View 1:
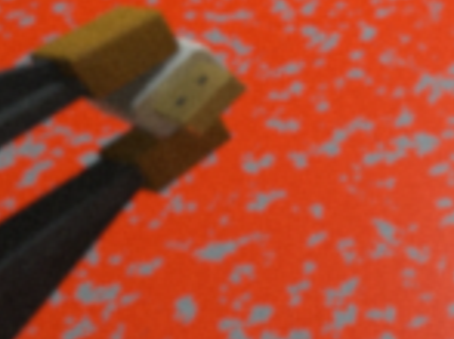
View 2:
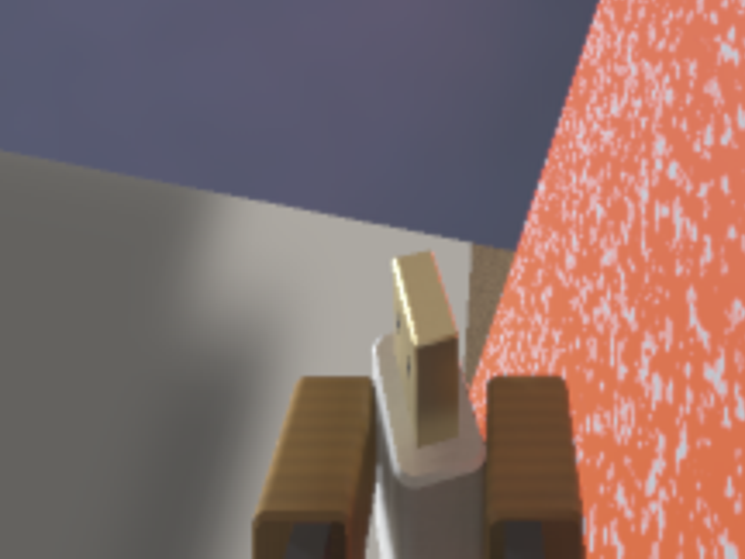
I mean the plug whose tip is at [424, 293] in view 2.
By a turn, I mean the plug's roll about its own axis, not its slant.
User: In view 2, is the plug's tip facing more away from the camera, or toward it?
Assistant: Toward
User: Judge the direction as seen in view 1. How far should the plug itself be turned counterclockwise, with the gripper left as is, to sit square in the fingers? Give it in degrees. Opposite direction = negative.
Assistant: -17
